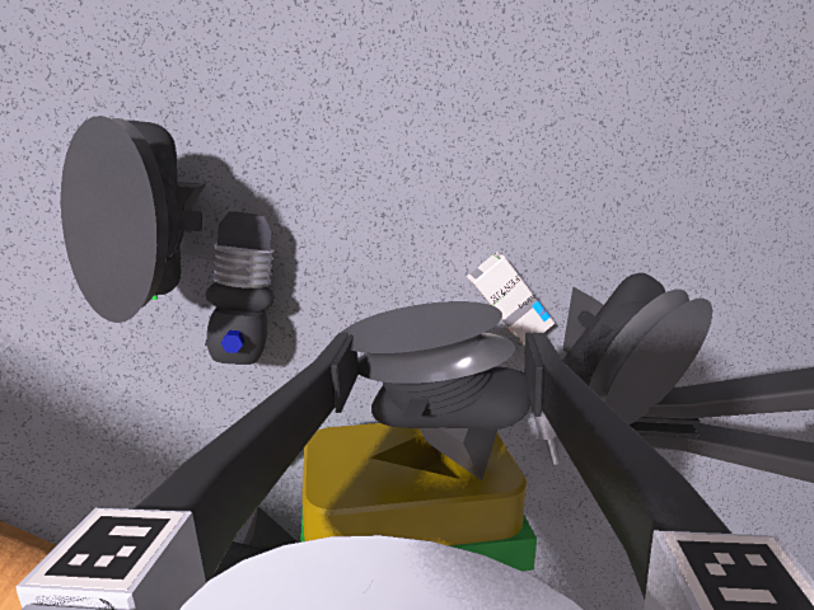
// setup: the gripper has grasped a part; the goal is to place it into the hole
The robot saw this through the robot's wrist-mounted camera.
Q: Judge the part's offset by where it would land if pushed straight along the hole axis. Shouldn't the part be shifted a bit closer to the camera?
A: No
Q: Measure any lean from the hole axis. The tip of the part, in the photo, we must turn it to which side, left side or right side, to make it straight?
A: left
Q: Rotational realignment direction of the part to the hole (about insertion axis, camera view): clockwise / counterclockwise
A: counterclockwise
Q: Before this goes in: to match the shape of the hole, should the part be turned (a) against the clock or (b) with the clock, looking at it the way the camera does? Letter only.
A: a
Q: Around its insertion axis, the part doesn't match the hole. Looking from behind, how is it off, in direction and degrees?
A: Clockwise by 34.8°
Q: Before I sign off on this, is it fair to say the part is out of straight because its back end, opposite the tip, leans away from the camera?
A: No
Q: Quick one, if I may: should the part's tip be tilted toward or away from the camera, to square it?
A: Toward
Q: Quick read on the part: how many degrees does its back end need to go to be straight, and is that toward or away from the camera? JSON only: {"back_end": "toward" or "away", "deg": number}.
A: {"back_end": "away", "deg": 15.1}
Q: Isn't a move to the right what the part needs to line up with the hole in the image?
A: No
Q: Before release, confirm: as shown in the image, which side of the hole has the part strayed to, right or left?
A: Right
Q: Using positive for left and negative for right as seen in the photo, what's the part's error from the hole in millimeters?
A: -17.0 mm
